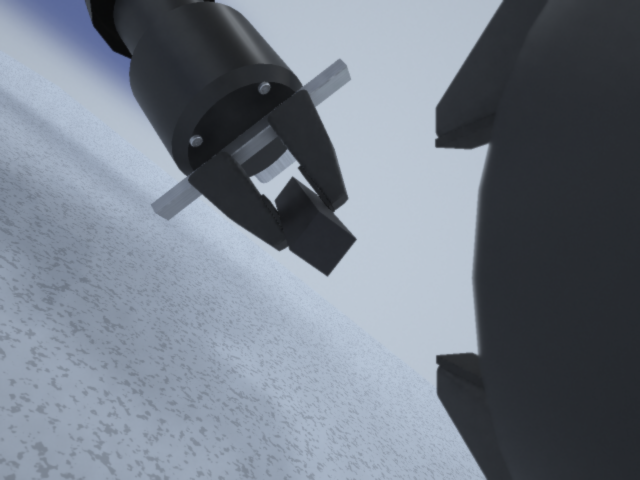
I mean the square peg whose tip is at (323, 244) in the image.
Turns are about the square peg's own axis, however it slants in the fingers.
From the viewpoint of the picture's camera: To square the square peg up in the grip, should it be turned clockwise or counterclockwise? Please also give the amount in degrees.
Clockwise, 16°
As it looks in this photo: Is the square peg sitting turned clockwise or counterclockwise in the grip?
Counterclockwise
